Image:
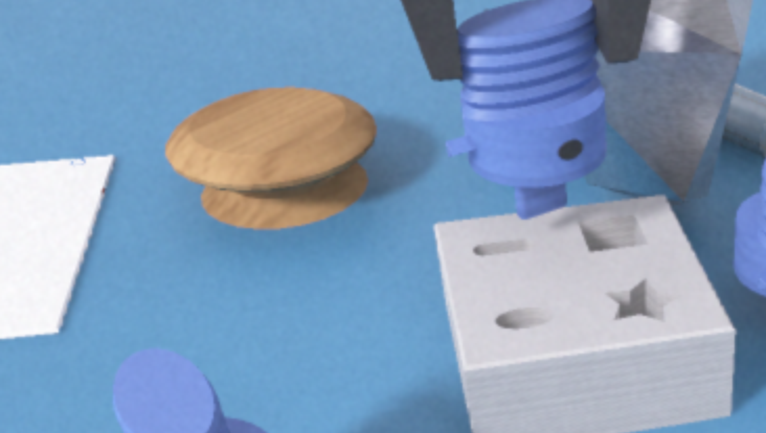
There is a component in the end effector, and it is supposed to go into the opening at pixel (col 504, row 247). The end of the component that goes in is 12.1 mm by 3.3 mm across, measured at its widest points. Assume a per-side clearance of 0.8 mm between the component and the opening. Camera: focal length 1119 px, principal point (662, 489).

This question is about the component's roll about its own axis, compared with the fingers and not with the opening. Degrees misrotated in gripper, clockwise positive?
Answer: -20°
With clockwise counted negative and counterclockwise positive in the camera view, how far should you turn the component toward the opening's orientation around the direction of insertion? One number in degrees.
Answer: -20°
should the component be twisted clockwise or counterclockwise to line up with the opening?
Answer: clockwise
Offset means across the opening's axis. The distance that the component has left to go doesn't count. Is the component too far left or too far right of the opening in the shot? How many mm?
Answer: Right, 9 mm
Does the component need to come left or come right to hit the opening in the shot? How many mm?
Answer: Left, 9 mm
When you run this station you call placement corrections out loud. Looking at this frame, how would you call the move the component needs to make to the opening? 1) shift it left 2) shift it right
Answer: 1
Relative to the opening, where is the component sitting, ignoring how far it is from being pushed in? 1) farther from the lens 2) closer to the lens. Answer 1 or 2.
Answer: 1
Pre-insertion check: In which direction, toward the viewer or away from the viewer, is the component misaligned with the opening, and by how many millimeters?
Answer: Away from the viewer, 3 mm
